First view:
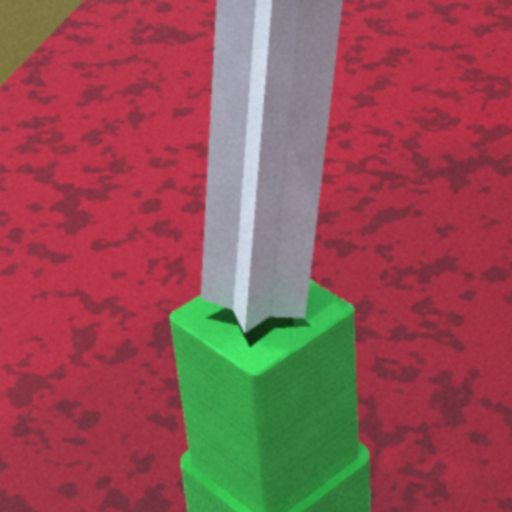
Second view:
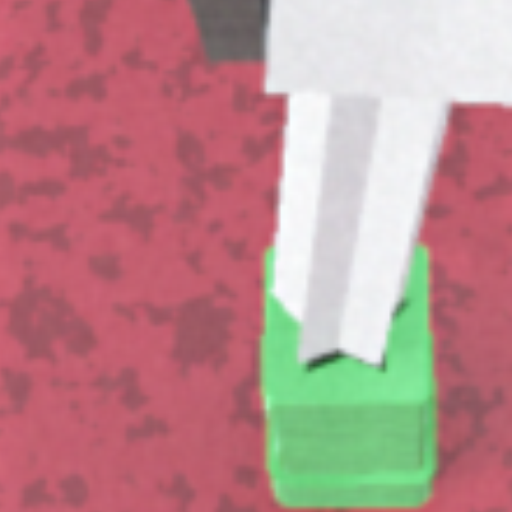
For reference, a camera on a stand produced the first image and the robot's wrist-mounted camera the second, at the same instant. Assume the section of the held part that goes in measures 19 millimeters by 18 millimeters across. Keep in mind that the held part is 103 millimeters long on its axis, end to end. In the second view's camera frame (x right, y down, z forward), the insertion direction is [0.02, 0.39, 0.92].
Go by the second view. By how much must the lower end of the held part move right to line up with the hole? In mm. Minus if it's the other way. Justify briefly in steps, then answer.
Tip at (338, 314), hole at (346, 320)
Gap along the axis ≈ 2.4 mm
Pushed straight in, it lands at (338, 320)
Its miss has a component of 7.8 px left
Scale that way ≈ 6.85 px/mm
Offset = 7.8 / 6.85 = 1.1 mm
=> 1.1
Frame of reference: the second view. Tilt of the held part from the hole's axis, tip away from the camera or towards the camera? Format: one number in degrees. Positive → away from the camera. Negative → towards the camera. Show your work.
If it were straight, the held part would be seen about 22° from end-on
It's seen about 27° from end-on
Its rear end leans 27 - 22 = 5° away from the camera, so its tip points towards the camera
=> -5
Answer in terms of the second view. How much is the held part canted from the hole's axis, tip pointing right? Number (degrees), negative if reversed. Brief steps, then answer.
Tip at (338, 314)
50 mm back along its center line: (371, 118)
If it were straight, that would be at (325, 151)
The difference has a component of 48.4 px right
At about 8.7 px/mm, that's 48.4 / 8.7 = 5.6 mm
Its rear end leans asin(5.6 / 50) = 6° that way, so its tip points left
=> -6
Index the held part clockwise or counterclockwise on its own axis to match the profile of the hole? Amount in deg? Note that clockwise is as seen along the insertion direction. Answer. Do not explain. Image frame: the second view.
0°
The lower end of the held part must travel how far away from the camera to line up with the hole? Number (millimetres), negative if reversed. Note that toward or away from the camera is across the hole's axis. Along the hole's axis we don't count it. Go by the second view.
-0.1
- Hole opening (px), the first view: (261, 310)
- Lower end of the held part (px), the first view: (256, 297)
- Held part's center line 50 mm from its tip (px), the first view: (277, 52)
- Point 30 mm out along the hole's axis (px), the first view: (248, 172)
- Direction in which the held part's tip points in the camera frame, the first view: [-0.07, 0.79, 0.61]
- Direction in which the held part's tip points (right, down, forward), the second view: [-0.08, 0.47, 0.88]
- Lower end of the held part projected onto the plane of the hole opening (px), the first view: (257, 308)
